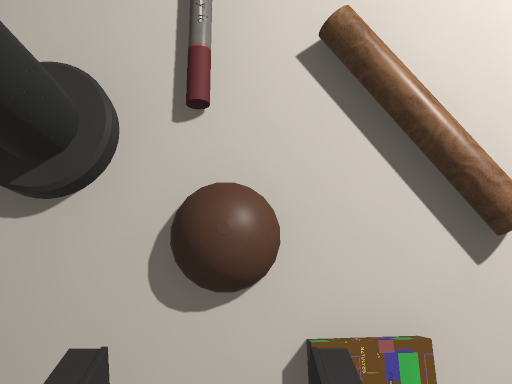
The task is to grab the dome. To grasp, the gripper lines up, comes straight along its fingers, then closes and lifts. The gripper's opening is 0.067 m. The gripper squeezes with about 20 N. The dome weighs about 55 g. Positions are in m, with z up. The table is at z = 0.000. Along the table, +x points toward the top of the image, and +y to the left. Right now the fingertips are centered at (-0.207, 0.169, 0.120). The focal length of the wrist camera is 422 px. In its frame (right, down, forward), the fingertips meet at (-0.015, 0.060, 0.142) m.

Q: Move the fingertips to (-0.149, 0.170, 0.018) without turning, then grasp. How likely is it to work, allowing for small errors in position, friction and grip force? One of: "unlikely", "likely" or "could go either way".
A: could go either way
